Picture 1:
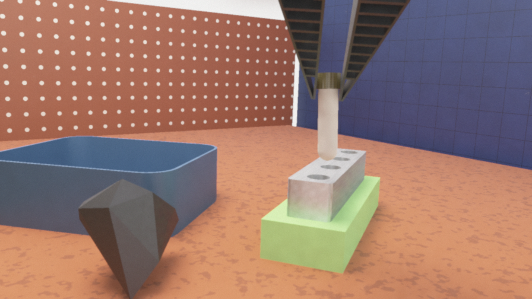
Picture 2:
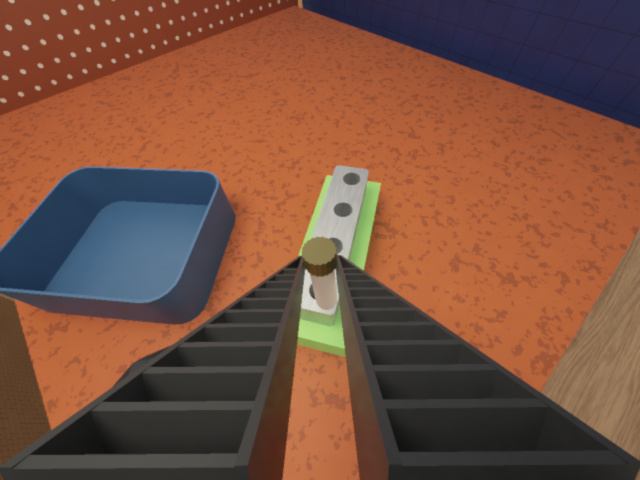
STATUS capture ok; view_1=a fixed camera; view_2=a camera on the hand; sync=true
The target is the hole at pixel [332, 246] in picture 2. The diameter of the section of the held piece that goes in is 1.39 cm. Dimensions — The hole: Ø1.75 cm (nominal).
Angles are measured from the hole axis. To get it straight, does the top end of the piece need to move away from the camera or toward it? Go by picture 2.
Toward
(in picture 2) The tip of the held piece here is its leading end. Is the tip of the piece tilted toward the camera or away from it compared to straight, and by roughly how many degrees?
Toward the camera, 3.8°
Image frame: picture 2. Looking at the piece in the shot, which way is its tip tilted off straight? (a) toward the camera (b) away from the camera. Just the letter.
a
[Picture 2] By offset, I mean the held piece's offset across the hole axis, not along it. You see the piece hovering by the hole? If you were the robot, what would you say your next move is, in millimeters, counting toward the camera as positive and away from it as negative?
-56.7 mm
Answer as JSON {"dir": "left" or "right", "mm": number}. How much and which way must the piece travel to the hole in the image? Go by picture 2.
{"dir": "right", "mm": 5.6}
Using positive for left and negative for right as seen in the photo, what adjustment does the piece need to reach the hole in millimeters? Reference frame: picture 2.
-5.6 mm
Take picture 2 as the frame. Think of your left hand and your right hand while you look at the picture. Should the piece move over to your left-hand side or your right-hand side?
It should move over to the right-hand side.
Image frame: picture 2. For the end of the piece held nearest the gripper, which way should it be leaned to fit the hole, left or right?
right
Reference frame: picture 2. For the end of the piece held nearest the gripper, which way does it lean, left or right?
left
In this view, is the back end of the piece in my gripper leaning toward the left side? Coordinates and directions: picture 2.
Yes
